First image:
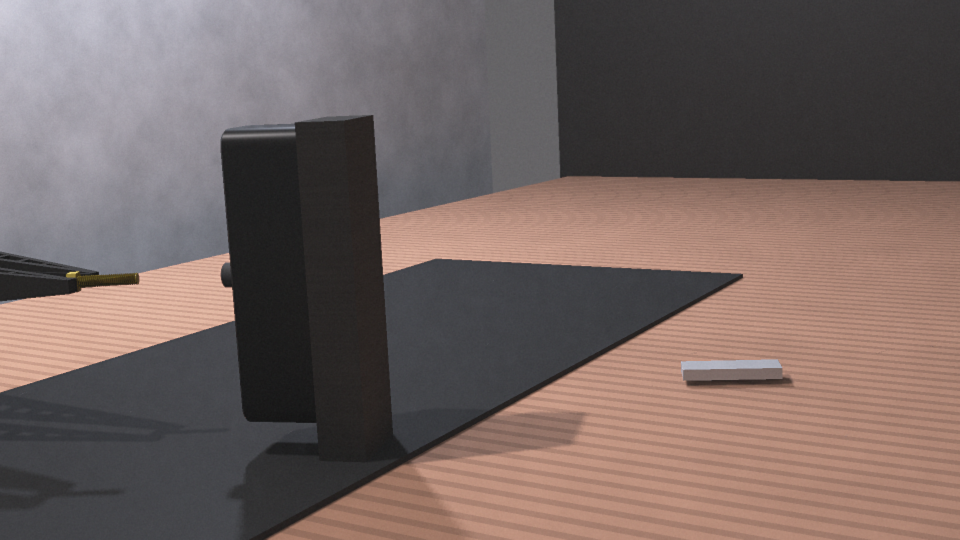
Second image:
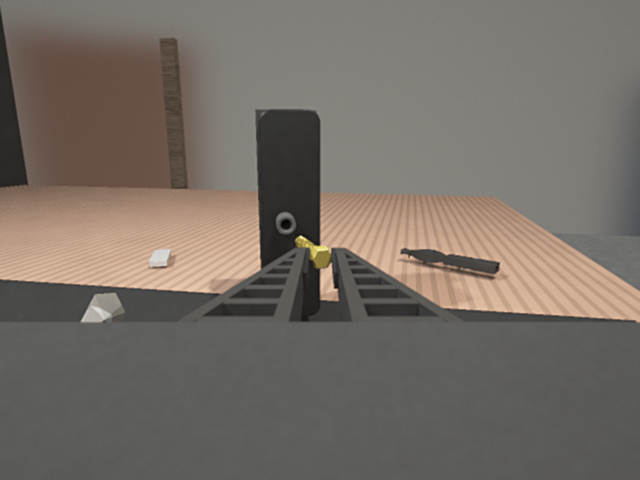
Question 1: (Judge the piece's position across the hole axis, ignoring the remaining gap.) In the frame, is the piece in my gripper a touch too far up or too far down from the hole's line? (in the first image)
down
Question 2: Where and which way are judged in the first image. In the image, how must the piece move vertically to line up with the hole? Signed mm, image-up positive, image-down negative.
+1.2 mm
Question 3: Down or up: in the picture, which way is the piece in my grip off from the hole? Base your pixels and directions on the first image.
down
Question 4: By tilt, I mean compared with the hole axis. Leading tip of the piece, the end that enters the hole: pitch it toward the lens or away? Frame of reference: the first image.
Toward the lens
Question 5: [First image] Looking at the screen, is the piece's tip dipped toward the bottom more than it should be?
No
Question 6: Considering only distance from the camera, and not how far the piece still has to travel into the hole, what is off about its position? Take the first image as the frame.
It is too close to the camera
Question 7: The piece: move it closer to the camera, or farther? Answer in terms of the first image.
Farther
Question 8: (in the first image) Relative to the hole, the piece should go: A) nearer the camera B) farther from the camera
B
